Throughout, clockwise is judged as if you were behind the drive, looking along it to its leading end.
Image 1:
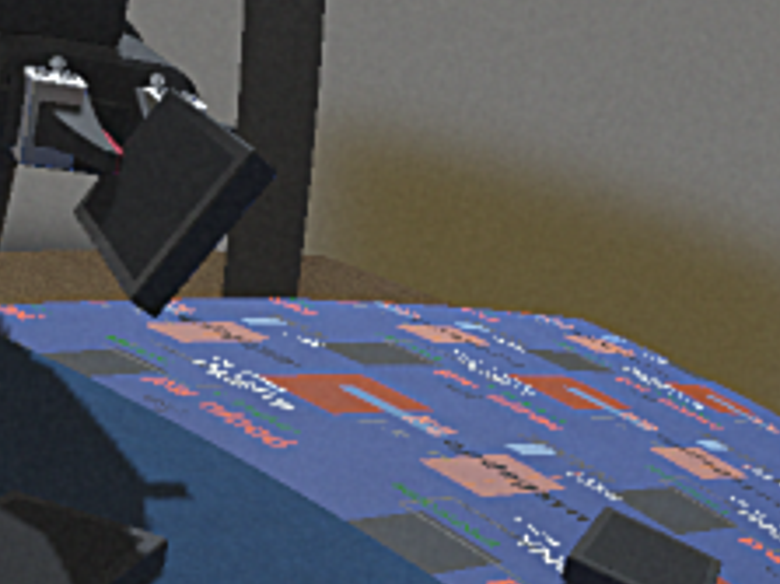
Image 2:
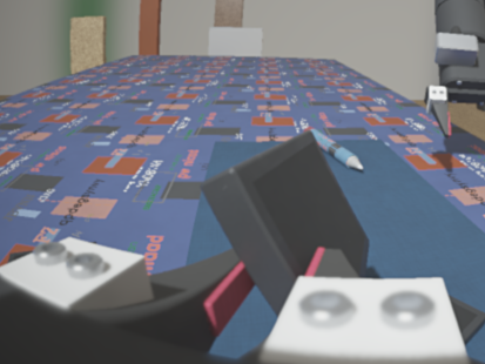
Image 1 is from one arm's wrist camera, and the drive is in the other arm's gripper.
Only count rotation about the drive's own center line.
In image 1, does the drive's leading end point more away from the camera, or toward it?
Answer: toward
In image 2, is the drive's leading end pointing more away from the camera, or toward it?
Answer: away
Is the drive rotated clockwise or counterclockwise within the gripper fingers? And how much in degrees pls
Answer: 26° counterclockwise
